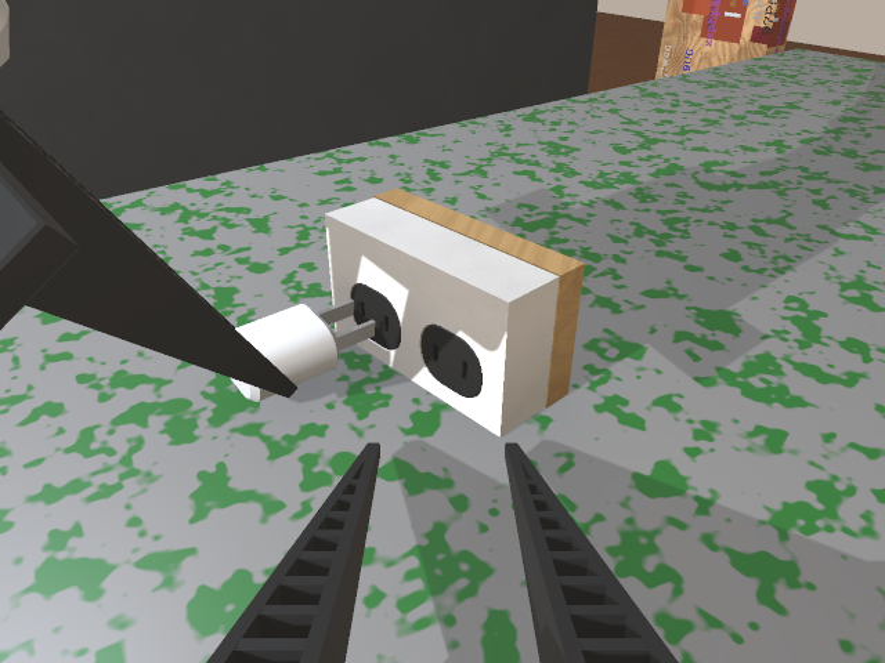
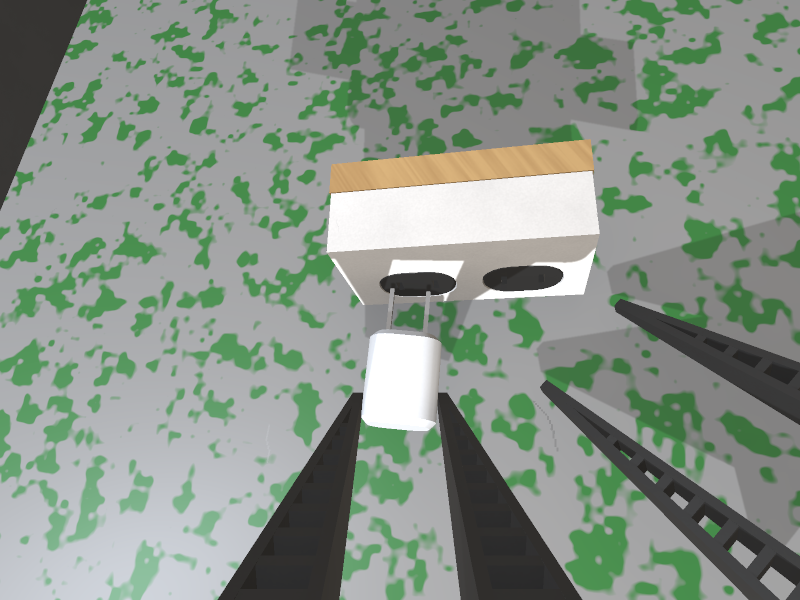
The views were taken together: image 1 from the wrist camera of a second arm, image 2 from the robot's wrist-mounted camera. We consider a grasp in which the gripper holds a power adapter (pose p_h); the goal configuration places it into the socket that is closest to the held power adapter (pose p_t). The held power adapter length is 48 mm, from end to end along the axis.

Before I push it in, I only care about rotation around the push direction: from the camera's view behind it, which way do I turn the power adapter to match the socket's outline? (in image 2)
Counterclockwise
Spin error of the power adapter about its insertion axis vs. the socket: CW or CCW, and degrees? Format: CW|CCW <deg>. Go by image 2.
CW 11
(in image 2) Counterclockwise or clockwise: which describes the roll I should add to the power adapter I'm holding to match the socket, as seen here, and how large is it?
Counterclockwise, 11°.
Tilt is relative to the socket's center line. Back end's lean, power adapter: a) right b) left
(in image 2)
b
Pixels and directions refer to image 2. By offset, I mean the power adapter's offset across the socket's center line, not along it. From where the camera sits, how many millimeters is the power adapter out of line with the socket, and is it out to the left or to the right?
2.7 mm, to the left
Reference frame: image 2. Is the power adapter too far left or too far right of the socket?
left
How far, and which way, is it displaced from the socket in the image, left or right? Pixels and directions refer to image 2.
2.7 mm left
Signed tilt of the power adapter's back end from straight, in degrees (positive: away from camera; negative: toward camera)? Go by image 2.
+2°
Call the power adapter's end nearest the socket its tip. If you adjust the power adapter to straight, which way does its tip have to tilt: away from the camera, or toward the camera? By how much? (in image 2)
Away from the camera, 2 degrees
